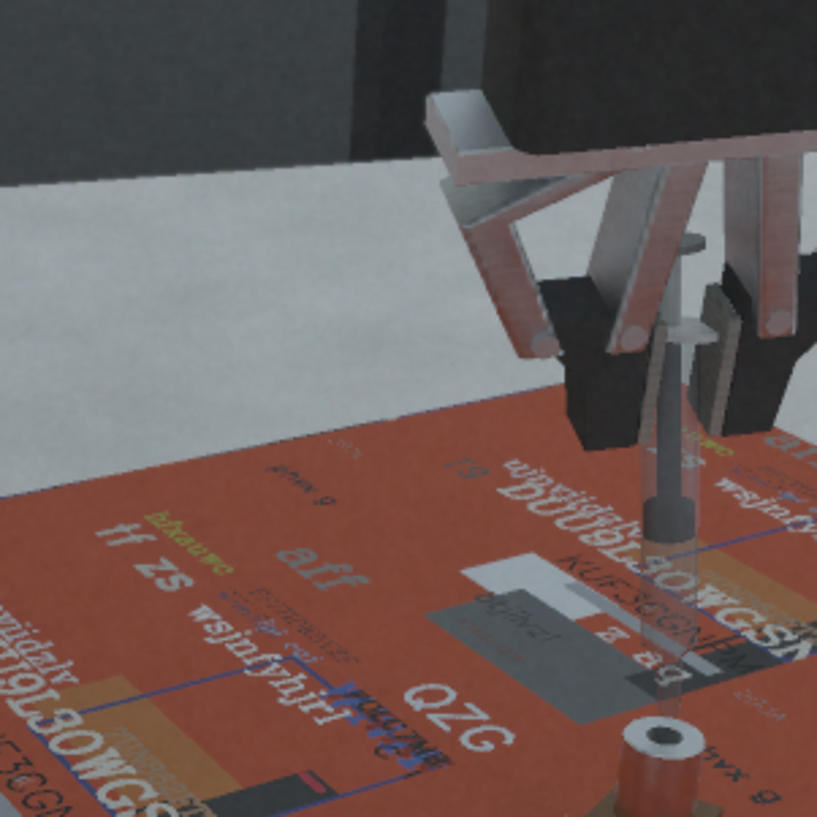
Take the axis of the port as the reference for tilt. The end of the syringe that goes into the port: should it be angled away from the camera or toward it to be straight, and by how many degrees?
Away from the camera, 3°
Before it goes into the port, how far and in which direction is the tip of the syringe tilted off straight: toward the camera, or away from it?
3° toward the camera
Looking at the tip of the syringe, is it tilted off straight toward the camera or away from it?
Toward
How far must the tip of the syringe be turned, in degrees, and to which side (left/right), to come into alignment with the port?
7 degrees, left
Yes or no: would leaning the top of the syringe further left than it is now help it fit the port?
no
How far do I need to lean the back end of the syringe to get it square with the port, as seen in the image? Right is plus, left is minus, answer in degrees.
7°
